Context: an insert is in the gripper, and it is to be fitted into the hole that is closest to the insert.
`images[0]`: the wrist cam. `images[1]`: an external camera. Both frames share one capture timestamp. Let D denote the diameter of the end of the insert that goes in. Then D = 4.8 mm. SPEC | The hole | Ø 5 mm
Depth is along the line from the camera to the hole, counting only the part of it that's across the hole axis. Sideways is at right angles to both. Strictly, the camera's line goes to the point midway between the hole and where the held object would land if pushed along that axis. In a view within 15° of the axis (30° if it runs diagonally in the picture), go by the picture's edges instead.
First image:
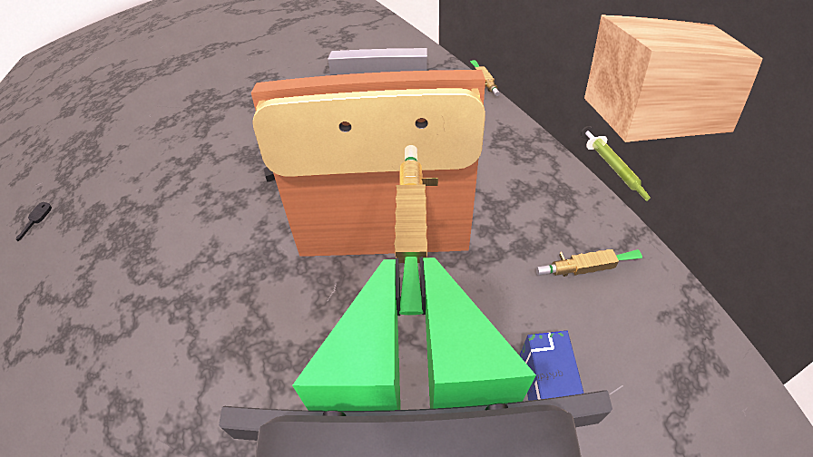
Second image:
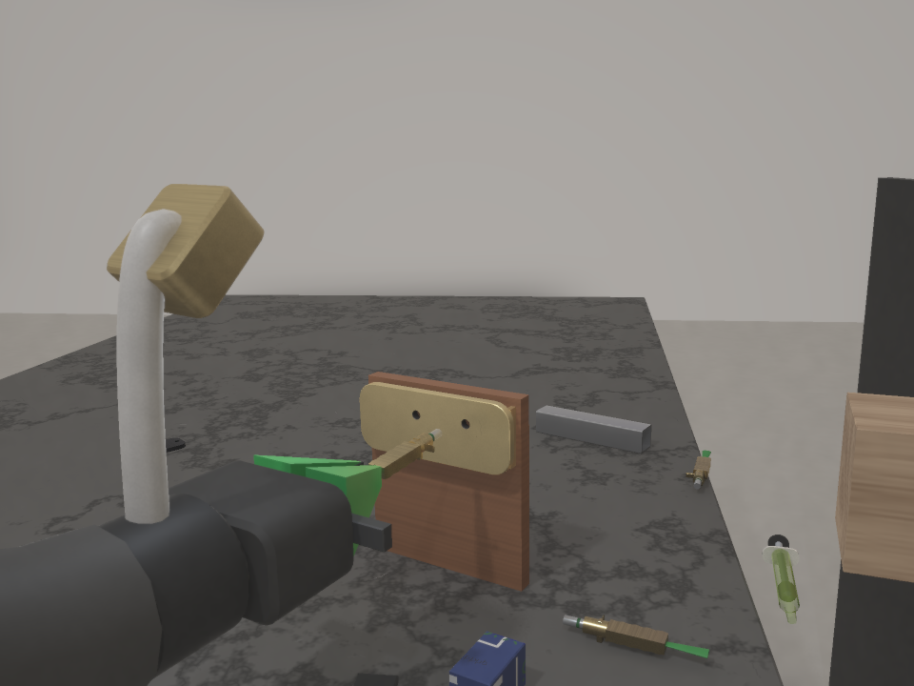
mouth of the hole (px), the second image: [465, 424]
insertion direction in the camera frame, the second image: [0.53, -0.21, 0.82]
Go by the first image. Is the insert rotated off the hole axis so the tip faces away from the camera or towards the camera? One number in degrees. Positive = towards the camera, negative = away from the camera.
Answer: 4
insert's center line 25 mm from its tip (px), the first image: [411, 195]
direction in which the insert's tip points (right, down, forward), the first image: [0.01, -0.77, 0.63]
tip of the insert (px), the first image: [410, 149]
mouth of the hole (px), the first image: [421, 123]
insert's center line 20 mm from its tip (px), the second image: [415, 446]
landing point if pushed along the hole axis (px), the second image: [457, 422]
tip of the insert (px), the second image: [438, 432]
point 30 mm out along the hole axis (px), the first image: [425, 167]
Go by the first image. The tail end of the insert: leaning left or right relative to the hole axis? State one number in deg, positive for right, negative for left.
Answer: -2
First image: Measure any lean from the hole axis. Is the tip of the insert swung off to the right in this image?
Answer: Yes.
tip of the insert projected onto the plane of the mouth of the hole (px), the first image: [409, 123]
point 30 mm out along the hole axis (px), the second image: [434, 441]
